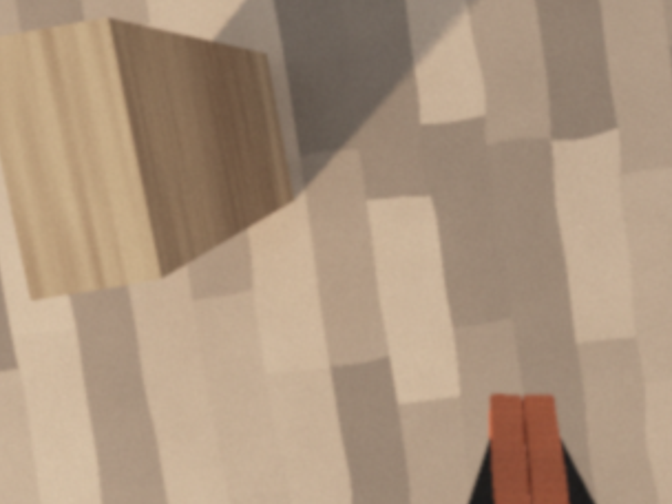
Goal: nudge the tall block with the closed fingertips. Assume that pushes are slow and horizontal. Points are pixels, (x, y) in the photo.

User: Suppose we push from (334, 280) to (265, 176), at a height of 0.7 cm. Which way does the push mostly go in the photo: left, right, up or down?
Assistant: up

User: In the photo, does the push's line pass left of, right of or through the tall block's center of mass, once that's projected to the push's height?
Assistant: Through it

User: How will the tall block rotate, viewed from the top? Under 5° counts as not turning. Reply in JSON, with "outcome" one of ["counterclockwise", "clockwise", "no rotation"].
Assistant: {"outcome": "no rotation"}
